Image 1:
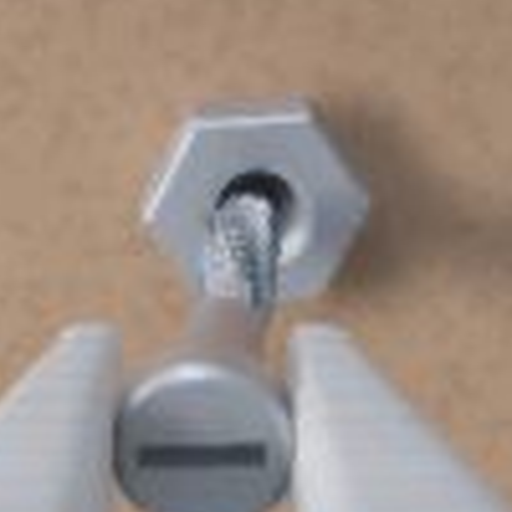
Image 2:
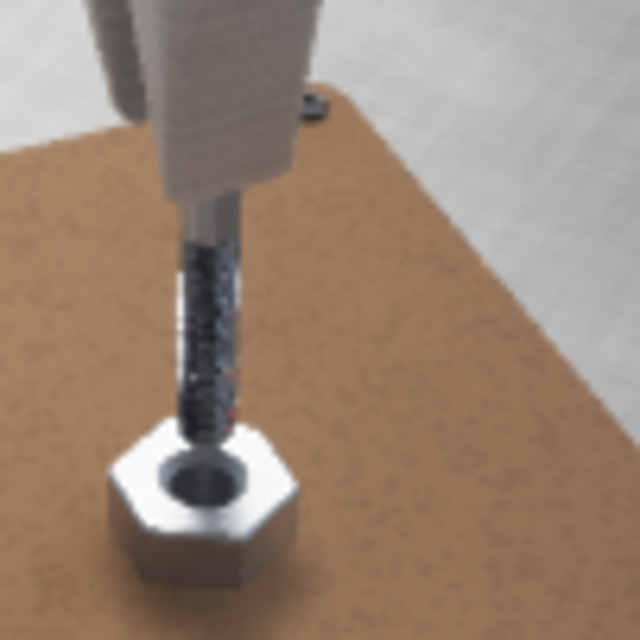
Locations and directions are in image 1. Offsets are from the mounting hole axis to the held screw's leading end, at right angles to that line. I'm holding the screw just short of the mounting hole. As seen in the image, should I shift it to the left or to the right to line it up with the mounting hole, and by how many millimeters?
To the right, 1 mm

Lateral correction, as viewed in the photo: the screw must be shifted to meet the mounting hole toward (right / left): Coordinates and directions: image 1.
Right

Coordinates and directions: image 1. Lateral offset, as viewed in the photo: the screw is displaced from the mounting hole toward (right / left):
Left

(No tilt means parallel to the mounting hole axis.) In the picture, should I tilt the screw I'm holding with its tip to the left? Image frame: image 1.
Yes
